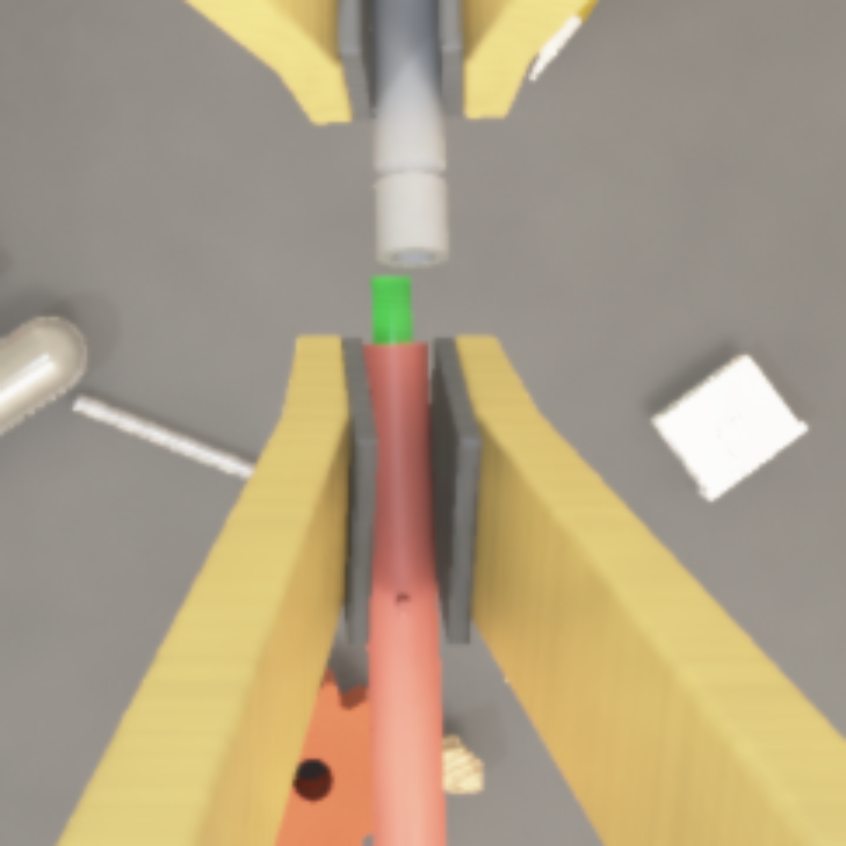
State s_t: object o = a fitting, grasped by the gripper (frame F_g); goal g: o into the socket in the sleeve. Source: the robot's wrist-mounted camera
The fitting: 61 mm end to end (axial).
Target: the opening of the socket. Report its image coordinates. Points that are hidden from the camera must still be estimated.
(412, 257)
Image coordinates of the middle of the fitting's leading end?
(390, 276)
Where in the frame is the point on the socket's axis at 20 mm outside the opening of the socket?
(418, 450)
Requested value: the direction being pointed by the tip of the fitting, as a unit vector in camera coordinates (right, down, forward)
[-0.02, -0.99, 0.14]
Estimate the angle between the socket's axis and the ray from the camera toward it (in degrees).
74°
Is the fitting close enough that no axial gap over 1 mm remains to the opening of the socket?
yes
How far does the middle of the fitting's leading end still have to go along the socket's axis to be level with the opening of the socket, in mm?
1 mm
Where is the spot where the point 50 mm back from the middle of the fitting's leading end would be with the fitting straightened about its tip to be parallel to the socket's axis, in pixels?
(403, 779)
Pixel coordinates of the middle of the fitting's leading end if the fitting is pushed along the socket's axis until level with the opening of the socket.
(390, 271)
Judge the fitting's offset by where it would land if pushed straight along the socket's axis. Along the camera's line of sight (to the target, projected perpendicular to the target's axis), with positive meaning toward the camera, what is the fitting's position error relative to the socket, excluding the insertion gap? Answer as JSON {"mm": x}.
{"mm": -5}
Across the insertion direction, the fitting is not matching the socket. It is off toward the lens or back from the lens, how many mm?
Back from the lens, 5 mm.
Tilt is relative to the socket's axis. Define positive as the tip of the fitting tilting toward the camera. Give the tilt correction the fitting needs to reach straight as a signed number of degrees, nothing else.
-14
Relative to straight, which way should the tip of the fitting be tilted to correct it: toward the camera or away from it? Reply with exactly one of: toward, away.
away
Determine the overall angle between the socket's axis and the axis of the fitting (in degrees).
14°
